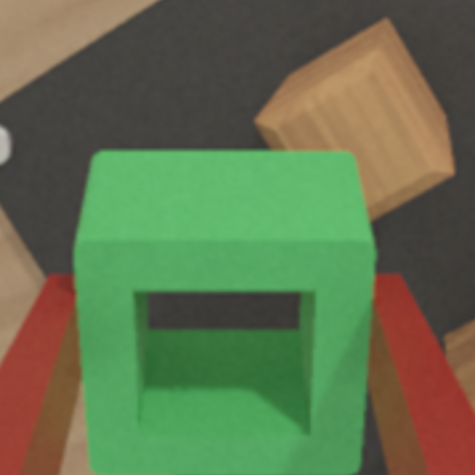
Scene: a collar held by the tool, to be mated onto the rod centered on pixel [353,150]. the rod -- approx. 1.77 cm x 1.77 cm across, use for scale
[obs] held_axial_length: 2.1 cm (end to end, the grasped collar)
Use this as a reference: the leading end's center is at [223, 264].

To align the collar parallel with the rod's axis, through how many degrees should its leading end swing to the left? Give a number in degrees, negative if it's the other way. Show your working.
Leading end at [223, 264]
20 mm back along its center line: [224, 360]
If it were straight, that would be at [196, 315]
The difference has a component of 26.7 px to the right
At about 9.45 px/mm, that's 26.7 / 9.45 = 2.8 mm
Its tail end leans asin(2.8 / 20) = 8° that way, so its leading end points to the left
Answer: -8
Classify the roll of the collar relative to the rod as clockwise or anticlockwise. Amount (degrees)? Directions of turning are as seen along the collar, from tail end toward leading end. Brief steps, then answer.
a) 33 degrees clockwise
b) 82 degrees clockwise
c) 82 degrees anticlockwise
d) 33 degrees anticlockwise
Across its leading end, its midline runs from [97, 264] to [350, 264]
Matched to the rod, that would run from [120, 322] to [332, 203]
So it's rolled about 33° clockwise
Answer: a
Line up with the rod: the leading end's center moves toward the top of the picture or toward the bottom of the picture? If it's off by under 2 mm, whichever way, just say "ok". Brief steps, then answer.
Leading end at [223, 264], rod at [353, 150]
Gap along the axis ≈ 5.9 mm
Pushed straight on, it lands at [230, 252]
Its miss has a component of 105.8 px toward the bottom of the picture
Scale that way ≈ 8.06 px/mm
Offset = 105.8 / 8.06 = 13.1 mm
Answer: up
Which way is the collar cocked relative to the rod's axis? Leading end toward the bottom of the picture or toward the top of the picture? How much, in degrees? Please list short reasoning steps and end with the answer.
Leading end at [223, 264]
20 mm back along its center line: [224, 360]
If it were straight, that would be at [196, 315]
The difference has a component of 45.8 px toward the bottom of the picture
At about 9.04 px/mm, that's 45.8 / 9.04 = 5.1 mm
Its tail end leans asin(5.1 / 20) = 15° that way, so its leading end points toward the top of the picture
Answer: 15 degrees up
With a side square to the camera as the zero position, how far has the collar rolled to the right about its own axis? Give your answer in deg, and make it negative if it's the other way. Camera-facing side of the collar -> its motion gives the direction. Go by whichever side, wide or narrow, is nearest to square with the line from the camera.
0
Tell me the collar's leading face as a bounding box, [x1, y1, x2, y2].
[91, 149, 356, 368]
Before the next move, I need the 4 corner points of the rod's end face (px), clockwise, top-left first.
[275, 130], [373, 72], [432, 171], [333, 226]
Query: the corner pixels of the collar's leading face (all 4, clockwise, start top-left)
[91, 150], [356, 149], [344, 368], [103, 368]
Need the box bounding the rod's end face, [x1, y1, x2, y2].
[275, 72, 432, 226]
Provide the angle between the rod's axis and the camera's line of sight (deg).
11
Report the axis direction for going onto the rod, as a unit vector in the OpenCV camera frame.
[0.14, -0.24, 0.96]
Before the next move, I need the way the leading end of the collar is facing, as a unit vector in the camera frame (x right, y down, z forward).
[0.00, -0.48, 0.88]
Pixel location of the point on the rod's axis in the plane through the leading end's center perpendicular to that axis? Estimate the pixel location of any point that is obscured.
[351, 159]
